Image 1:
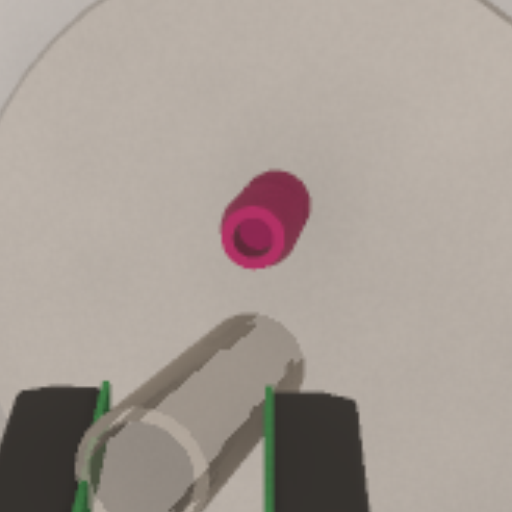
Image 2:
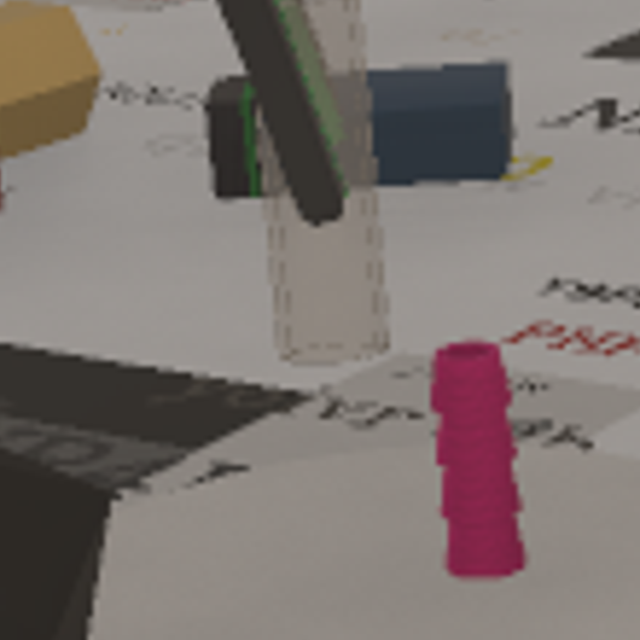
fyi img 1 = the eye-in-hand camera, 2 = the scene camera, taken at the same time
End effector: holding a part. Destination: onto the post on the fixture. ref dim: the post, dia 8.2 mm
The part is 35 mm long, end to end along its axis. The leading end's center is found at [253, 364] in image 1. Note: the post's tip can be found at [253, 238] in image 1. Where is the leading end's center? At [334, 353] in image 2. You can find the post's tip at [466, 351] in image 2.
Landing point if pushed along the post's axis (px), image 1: [254, 361]
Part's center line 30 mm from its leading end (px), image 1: [160, 456]
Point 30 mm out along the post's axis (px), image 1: [206, 304]

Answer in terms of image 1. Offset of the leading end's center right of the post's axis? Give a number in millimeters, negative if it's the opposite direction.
0

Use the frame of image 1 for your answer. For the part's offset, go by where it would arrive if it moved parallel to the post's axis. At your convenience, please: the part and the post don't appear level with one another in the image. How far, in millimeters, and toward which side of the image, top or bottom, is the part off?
Toward the bottom, 13 mm

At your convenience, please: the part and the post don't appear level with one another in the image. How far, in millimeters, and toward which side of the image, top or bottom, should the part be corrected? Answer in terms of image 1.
Toward the top, 13 mm

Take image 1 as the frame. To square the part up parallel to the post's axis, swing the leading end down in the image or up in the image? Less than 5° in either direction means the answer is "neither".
neither

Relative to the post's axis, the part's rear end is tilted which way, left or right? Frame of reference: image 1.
Left

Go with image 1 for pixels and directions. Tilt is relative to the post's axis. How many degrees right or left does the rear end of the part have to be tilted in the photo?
8° right.
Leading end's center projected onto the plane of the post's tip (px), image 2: [335, 365]
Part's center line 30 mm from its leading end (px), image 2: [307, 46]

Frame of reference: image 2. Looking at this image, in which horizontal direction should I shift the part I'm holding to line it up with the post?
To the right.

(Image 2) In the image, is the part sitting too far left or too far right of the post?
Left
